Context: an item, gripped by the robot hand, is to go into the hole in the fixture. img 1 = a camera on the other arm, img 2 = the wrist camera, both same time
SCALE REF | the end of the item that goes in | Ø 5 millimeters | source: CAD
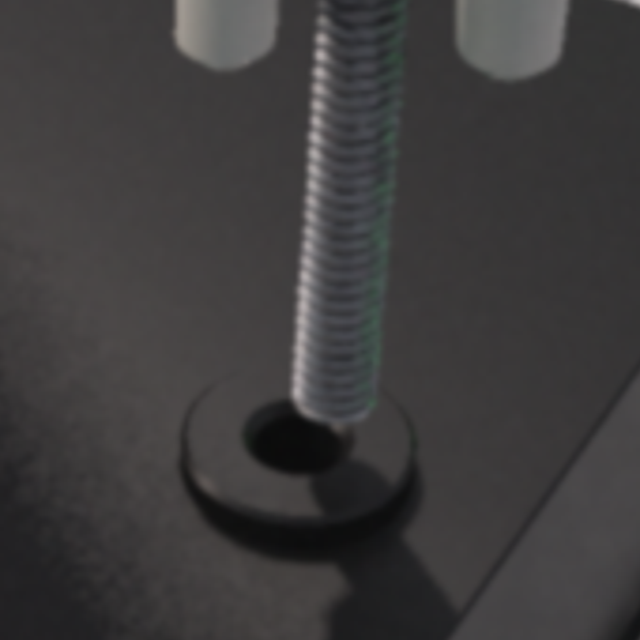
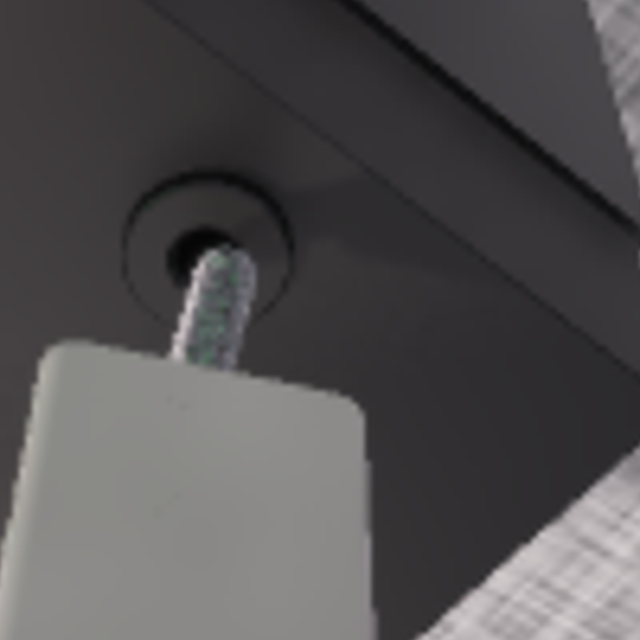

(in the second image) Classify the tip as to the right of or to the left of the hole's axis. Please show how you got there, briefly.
Tip at (227, 271), hole at (206, 261)
Gap along the axis ≈ 4.6 mm
Pushed straight in, it lands at (228, 245)
Its miss has a component of 21.2 px right
Scale that way ≈ 11.8 px/mm
Offset = 21.2 / 11.8 = 1.8 mm
=> right

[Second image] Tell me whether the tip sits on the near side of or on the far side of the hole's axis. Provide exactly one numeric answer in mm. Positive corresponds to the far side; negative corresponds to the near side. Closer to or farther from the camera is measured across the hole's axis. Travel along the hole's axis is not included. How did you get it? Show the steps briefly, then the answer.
The second image: tip at (227, 271), hole at (206, 261)
The first image: tip at (334, 402), hole at (298, 436)
Let g be the gap along the axis, d the offset away from the second image's camera, and s the offset to the right in the second image
s ≈ 1.8 mm
In the second image it looks 0.7 mm out along the axis: 0.48 g + 0.88 d - 0.01 s = 0.7
In the first image it looks 2.3 mm out along the axis: 0.72 g - 0.12 d - 0.69 s = 2.3
Solving: g = 4.6 mm, d = -1.7 mm
=> -1.7
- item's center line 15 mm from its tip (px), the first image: (349, 197)
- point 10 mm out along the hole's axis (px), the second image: (202, 321)
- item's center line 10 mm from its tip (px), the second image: (211, 330)
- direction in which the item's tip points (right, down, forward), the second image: [0.17, -0.55, 0.82]
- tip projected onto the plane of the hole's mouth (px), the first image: (330, 455)

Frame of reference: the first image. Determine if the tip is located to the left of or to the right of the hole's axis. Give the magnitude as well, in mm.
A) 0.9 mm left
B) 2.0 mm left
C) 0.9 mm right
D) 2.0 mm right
D

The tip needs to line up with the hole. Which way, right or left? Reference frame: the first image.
left
